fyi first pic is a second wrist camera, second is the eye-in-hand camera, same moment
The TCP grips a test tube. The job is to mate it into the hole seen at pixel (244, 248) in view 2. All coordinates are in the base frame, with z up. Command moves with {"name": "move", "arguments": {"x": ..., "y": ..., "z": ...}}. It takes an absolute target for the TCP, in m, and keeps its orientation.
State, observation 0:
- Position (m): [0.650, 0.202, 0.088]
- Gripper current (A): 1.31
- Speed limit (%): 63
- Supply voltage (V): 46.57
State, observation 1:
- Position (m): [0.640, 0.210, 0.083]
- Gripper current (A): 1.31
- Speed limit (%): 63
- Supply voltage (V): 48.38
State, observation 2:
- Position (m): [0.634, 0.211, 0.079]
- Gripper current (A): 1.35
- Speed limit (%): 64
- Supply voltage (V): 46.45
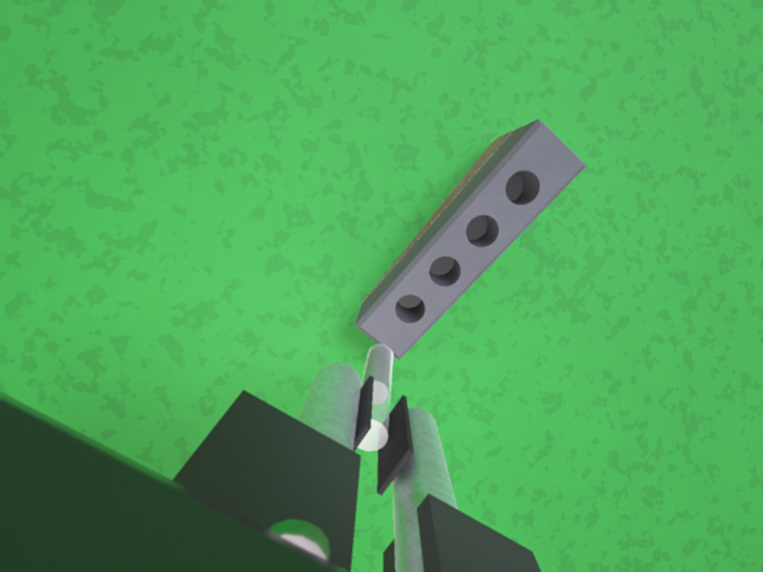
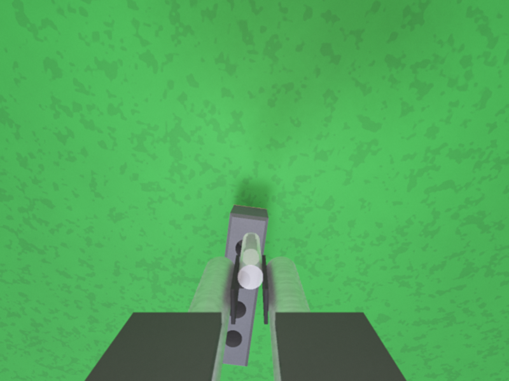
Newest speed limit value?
64%
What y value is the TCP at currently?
0.211 m
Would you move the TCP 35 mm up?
{"name": "move", "arguments": {"x": 0.634, "y": 0.211, "z": 0.114}}
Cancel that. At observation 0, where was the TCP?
[0.650, 0.202, 0.088]
